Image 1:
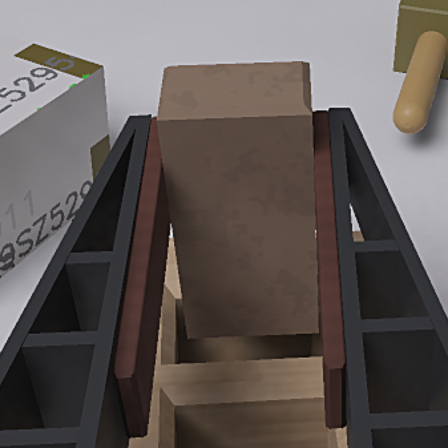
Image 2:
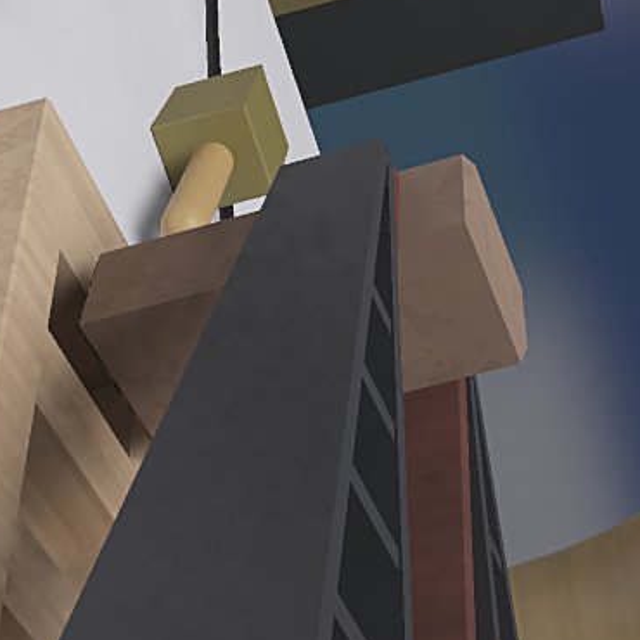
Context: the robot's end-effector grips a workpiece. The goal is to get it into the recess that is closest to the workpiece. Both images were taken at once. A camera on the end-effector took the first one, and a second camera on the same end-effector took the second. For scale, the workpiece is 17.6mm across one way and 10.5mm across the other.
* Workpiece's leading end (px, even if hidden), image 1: (254, 311)
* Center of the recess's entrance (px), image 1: (247, 317)
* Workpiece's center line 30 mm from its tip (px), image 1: (240, 141)
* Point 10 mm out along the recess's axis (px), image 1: (248, 261)
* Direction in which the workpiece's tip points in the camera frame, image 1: [0.01, 0.79, 0.61]
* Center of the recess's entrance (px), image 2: (109, 353)
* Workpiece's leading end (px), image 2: (122, 356)
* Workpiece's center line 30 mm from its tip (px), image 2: (415, 279)
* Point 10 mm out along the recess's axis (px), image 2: (208, 327)
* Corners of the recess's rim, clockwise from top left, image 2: (72, 235), (152, 373), (145, 468), (58, 328)
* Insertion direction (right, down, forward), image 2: [-0.97, 0.25, 0.04]
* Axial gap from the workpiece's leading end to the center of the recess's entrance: 0.0010 m
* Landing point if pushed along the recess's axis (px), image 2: (113, 359)
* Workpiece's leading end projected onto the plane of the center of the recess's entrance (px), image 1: (254, 316)
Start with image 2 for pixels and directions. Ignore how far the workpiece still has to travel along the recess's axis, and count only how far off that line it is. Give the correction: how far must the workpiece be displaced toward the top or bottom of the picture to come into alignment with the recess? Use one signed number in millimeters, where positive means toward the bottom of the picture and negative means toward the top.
-0.7 mm
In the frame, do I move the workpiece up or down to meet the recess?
up
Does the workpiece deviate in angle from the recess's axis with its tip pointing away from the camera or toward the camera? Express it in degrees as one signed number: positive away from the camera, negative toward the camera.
6
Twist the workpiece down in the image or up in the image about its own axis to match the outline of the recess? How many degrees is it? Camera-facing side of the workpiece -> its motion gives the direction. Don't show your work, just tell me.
Down, 4°
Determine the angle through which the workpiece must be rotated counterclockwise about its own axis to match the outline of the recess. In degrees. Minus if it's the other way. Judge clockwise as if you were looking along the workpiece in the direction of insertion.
4
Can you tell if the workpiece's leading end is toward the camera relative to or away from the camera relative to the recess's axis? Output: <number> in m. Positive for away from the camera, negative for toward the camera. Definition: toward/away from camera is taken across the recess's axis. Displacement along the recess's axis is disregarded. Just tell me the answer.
0.0006
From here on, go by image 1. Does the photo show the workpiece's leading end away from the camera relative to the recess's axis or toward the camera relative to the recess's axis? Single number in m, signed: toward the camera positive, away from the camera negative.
0.0000
